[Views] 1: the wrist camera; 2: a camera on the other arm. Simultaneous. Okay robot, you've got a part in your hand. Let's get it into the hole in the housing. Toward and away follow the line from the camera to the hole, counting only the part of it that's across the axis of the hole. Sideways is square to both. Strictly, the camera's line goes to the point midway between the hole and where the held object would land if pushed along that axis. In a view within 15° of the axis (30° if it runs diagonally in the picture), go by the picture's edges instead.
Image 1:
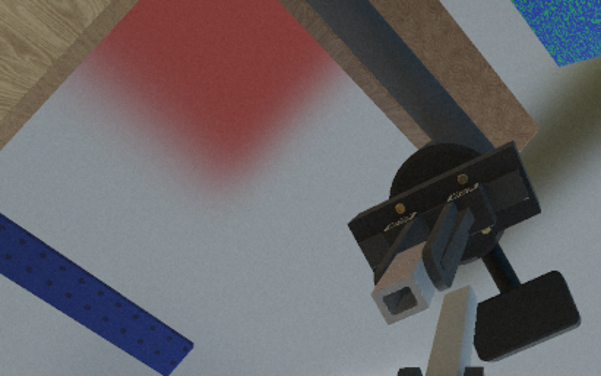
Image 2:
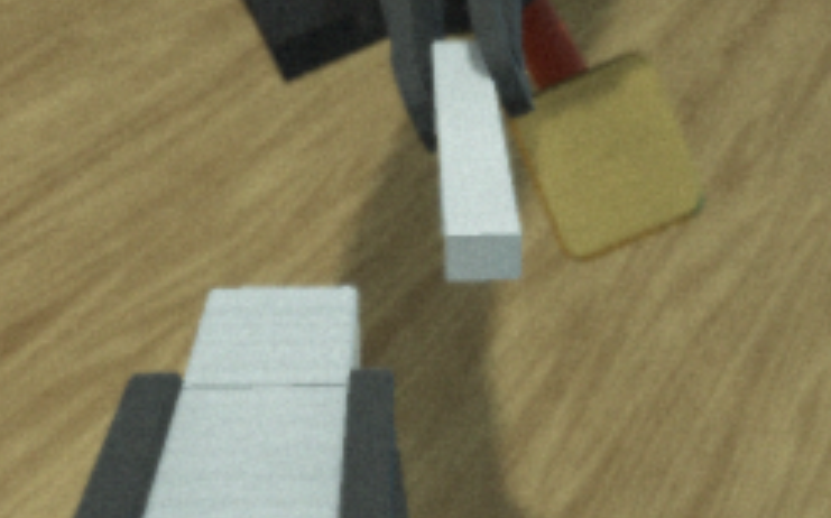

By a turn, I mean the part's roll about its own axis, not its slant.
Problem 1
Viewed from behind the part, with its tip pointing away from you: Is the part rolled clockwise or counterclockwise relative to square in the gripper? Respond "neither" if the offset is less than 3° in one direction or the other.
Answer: counterclockwise
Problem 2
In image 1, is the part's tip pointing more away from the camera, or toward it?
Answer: away
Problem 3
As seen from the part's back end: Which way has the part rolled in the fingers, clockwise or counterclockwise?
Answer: counterclockwise
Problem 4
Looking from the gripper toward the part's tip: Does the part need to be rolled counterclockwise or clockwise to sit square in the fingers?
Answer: clockwise
